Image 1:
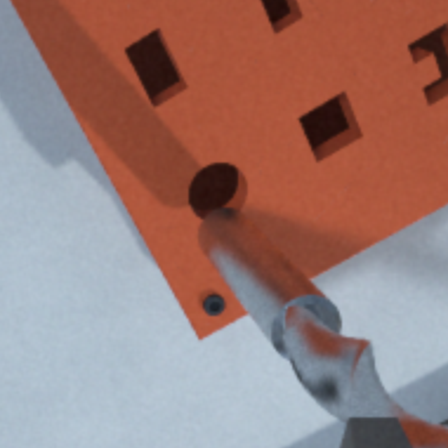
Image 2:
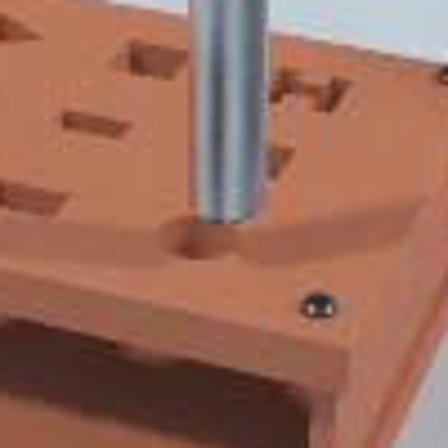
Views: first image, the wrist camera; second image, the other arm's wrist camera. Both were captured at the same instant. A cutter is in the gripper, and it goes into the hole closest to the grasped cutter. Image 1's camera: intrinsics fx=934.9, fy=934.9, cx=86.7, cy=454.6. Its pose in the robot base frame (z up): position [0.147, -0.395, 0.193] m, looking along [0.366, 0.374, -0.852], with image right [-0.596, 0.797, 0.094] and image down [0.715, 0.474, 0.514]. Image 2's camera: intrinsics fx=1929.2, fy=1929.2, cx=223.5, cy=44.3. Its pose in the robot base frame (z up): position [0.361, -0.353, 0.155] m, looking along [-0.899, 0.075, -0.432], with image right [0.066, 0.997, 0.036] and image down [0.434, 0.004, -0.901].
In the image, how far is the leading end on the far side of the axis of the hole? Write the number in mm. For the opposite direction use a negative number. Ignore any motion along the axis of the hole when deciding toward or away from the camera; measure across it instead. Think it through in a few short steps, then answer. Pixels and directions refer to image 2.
Image 2: leading end at (226, 209), hole at (198, 236)
Image 1: leading end at (222, 232), hole at (217, 192)
Let g be the gap along the axis, d the offset away from image 2's camera, and s the offset to the right in image 2
s ≈ 3.2 mm
In image 2 it looks 3.4 mm out along the axis: 0.85 g + 0.52 d = 3.4
In image 1 it looks -3.4 mm across the axis (right is positive): 0.99 d + 0.15 s = -3.4
Solving: g = 6.4 mm, d = -3.9 mm
Answer: -3.9

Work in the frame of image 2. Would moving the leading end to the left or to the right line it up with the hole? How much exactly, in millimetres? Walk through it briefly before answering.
Leading end at (226, 209), hole at (198, 236)
Gap along the axis ≈ 6.4 mm
Pushed straight in, it lands at (224, 254)
Its miss has a component of 26.7 px to the right
Scale that way ≈ 8.31 px/mm
Offset = 26.7 / 8.31 = 3.2 mm
Answer: Left, 3.2 mm

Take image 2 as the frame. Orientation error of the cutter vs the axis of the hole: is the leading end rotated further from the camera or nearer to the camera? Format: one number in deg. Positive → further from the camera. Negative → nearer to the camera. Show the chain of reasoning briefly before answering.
If it were straight, the cutter would be seen about 60° from end-on
It's seen about 62° from end-on
Its back end leans 62 - 60 = 2° further from the camera, so its leading end points nearer to the camera
Answer: -2

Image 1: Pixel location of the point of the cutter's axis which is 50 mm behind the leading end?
(315, 339)

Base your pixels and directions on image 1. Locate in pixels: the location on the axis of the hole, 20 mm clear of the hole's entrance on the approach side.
(245, 228)

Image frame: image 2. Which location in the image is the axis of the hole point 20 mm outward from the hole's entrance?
(203, 90)

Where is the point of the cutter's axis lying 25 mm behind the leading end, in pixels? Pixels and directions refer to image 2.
(228, 13)

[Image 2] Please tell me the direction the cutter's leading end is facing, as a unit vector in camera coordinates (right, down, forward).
[-0.01, 0.92, 0.39]

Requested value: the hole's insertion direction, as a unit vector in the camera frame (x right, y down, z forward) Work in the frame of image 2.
[-0.04, 0.90, 0.43]

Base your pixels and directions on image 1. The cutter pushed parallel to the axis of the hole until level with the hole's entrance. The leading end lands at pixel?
(214, 221)
